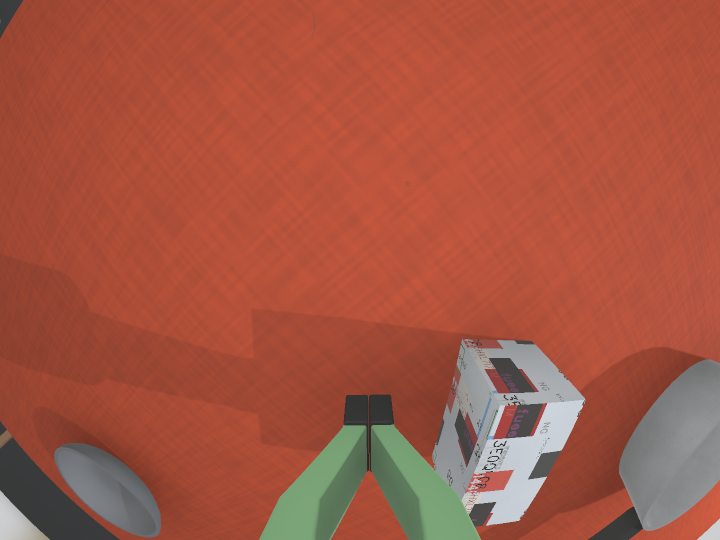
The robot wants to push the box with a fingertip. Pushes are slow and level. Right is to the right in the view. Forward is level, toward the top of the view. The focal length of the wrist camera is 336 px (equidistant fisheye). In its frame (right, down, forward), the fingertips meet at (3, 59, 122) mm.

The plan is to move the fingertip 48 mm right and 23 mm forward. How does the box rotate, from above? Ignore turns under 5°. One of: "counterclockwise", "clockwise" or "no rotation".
clockwise
